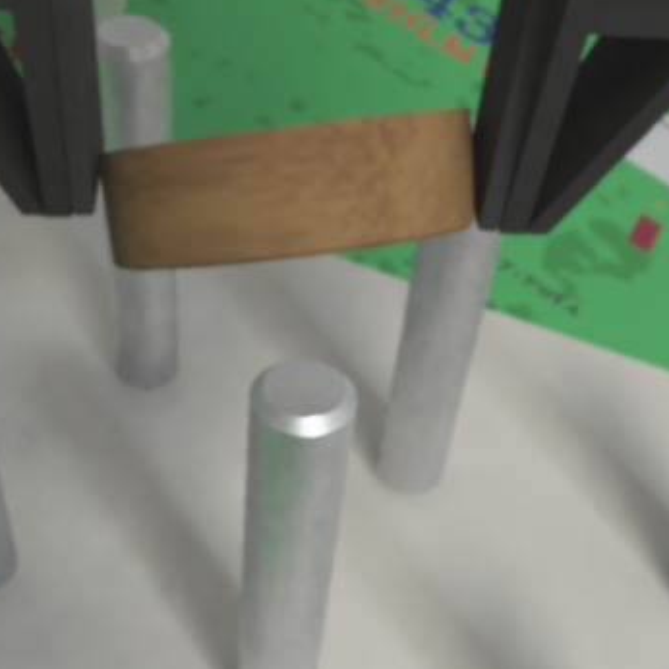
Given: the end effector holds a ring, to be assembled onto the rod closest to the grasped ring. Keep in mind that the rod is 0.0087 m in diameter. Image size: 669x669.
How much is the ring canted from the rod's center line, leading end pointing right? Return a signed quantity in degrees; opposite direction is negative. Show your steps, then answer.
Leading end at [292, 244]
10 mm back along its center line: [276, 78]
If it were straight, that would be at [302, 100]
The difference has a component of 30.2 px left
At about 16.45 px/mm, that's 30.2 / 16.45 = 1.8 mm
Its tail end leans asin(1.8 / 10) = 10° that way, so its leading end points right
=> 10
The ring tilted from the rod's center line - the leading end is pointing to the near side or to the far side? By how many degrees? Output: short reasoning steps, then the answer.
If it were straight, the ring would be seen about 54° from end-on
It's seen about 86° from end-on
Its tail end leans 86 - 54 = 32° to the far side, so its leading end points to the near side
=> near side, 32°
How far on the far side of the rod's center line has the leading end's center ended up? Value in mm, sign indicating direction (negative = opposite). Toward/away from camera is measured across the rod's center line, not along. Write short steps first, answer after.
Leading end at [292, 244], rod at [304, 387]
Gap along the axis ≈ 16.3 mm
Pushed straight on, it lands at [279, 422]
Its miss has a component of 36.7 px to the near side
Scale that way ≈ 8.95 px/mm
Offset = 36.7 / 8.95 = 4.1 mm
=> -4.1
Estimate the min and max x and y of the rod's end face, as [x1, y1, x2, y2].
[262, 359, 345, 417]
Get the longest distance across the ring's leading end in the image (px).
363 px
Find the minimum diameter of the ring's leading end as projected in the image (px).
25 px
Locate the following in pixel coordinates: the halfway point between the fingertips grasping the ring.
[286, 190]
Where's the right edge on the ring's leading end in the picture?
[473, 223]
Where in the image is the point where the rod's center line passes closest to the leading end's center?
[321, 209]
